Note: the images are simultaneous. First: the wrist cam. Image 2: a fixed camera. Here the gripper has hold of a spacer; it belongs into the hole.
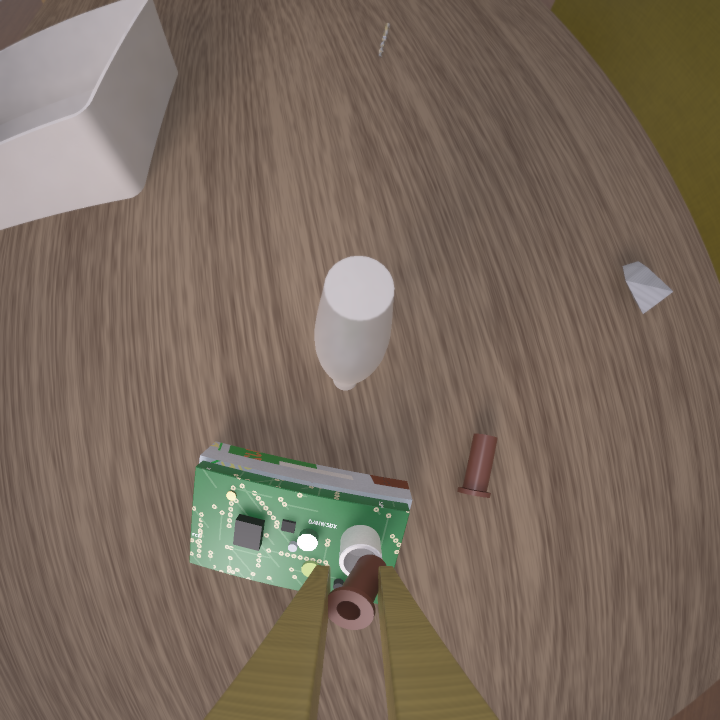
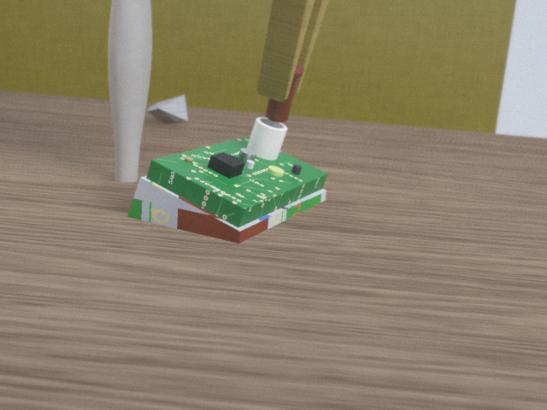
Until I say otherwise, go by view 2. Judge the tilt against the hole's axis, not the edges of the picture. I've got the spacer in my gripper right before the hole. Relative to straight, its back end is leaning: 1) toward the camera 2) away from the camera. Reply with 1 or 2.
1

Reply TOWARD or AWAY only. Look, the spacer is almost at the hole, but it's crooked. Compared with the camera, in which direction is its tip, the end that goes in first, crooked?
AWAY

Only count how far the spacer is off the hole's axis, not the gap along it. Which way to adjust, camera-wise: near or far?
Near.

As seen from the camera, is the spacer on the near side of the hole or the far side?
far
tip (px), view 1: x=371, y=568
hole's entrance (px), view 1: x=360, y=562
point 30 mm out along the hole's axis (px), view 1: x=361, y=617
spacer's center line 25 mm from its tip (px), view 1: x=349, y=609
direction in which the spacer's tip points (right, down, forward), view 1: [0.28, -0.01, 0.96]
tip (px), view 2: x=276, y=116
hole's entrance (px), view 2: x=272, y=123
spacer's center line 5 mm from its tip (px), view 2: x=278, y=106
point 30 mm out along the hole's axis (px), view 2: x=293, y=60
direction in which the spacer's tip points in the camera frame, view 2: [-0.19, 0.78, 0.59]
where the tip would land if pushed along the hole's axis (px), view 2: x=274, y=122
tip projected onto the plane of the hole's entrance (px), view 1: x=371, y=563
